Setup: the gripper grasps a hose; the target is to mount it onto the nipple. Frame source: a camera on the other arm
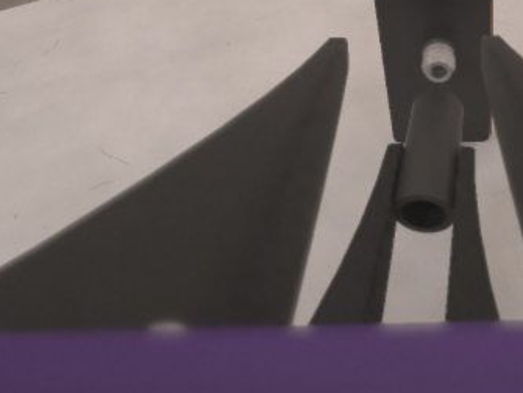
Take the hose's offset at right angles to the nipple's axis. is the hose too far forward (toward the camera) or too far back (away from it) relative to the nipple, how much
too far back, 2.5 mm
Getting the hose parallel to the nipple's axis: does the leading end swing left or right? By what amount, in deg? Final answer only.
5° left
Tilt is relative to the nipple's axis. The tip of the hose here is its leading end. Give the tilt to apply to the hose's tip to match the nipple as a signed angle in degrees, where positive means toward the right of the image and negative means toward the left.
-5°
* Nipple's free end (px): (438, 72)
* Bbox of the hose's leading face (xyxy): [412, 89, 463, 126]
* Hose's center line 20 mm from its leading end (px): (431, 154)
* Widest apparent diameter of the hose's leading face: 52 px
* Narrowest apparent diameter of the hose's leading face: 37 px
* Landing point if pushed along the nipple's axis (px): (438, 77)
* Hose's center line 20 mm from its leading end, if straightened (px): (437, 154)
